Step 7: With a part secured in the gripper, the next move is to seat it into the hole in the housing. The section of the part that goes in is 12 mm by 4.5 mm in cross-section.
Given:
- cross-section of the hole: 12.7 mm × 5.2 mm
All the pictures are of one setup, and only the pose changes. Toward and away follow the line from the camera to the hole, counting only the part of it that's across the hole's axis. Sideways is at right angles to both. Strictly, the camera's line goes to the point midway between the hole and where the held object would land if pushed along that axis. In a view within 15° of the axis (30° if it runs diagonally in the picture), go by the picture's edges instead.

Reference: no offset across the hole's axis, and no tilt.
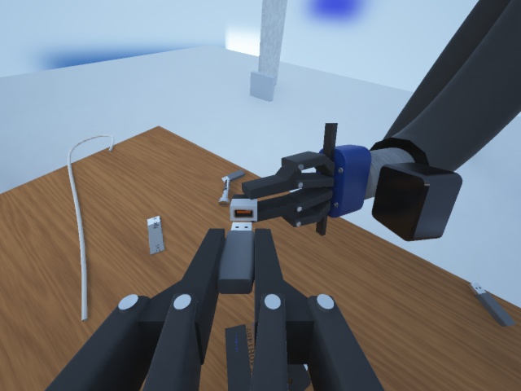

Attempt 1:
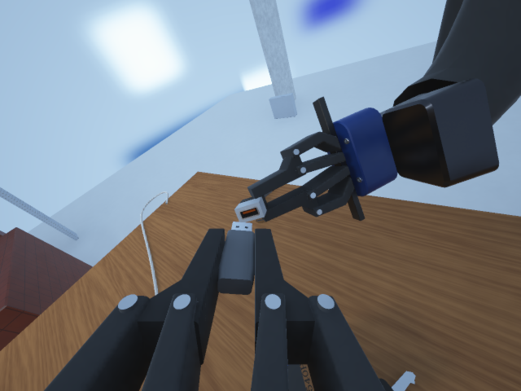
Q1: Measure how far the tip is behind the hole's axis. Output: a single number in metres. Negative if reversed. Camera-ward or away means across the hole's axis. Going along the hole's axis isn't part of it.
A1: 0.0015
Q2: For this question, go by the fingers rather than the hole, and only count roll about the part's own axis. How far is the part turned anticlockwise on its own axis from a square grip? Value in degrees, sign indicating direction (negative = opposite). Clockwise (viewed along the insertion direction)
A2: -5
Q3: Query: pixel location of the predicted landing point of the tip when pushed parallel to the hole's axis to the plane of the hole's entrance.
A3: [248, 214]
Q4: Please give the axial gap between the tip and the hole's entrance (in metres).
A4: 0.0169

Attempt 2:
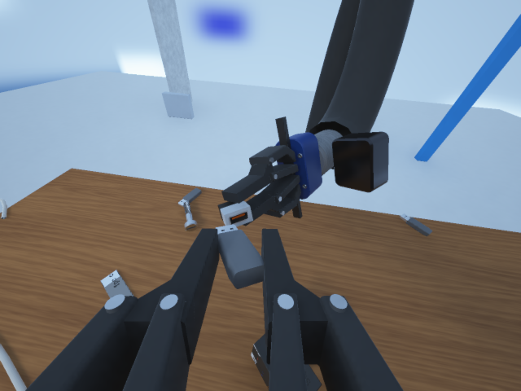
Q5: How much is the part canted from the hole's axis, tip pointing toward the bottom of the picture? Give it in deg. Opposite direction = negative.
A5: 0
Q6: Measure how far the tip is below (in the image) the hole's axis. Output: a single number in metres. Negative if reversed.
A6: 0.0014
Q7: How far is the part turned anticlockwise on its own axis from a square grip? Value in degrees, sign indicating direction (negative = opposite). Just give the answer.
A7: 1
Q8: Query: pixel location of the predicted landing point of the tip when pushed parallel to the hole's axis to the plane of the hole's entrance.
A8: [221, 222]
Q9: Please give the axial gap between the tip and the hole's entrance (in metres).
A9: 0.0100

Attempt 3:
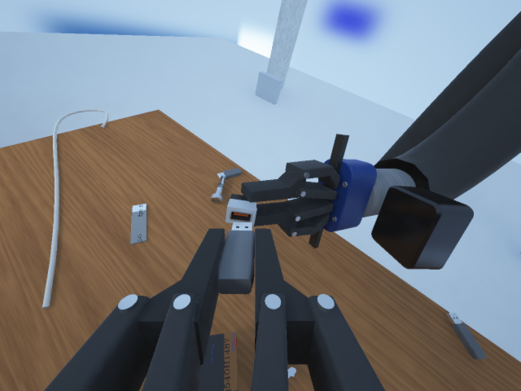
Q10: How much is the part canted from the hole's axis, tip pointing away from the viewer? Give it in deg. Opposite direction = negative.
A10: 0
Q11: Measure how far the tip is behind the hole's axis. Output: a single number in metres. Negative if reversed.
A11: 0.0025
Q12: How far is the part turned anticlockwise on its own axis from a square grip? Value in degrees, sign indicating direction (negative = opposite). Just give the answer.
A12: 0
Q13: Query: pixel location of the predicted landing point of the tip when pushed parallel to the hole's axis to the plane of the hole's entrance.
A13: [243, 220]
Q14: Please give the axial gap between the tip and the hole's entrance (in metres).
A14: 0.0062
